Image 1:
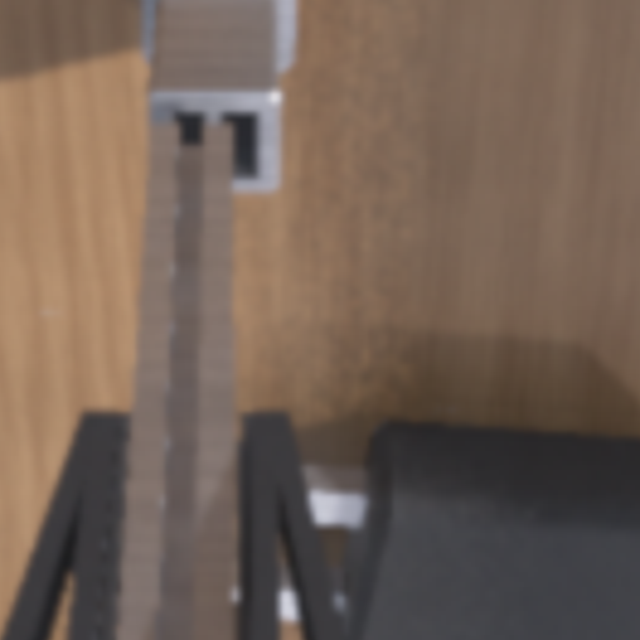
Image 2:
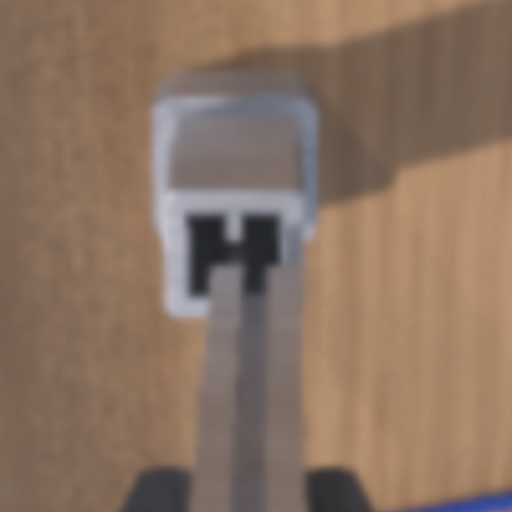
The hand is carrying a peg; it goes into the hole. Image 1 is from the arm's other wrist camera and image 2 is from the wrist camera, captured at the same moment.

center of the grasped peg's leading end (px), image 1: [192, 149]
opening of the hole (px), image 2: [234, 257]
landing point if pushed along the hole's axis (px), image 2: [255, 285]
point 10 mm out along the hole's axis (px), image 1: [210, 222]

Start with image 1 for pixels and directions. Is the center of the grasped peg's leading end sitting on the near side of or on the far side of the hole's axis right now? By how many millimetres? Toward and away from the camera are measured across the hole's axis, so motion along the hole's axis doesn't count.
near side, 3 mm
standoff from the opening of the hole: 4 mm
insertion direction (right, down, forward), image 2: [0.00, -0.52, 0.85]
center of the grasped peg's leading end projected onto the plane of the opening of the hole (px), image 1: [194, 122]

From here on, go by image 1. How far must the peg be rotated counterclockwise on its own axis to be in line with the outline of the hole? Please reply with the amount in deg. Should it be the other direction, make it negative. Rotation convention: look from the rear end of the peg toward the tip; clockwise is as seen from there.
0
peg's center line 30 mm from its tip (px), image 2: [250, 467]

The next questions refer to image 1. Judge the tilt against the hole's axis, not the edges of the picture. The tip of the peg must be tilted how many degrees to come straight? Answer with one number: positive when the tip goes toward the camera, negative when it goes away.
-3°

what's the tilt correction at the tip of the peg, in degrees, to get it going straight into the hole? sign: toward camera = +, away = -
-3°
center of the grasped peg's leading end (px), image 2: [255, 303]
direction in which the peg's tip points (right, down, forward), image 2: [0.02, -0.48, 0.88]
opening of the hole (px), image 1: [213, 145]
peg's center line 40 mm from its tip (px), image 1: [179, 565]

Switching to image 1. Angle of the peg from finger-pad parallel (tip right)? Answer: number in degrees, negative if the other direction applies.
-1

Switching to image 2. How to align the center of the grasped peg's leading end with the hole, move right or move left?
left

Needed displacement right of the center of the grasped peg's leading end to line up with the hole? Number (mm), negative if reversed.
-2
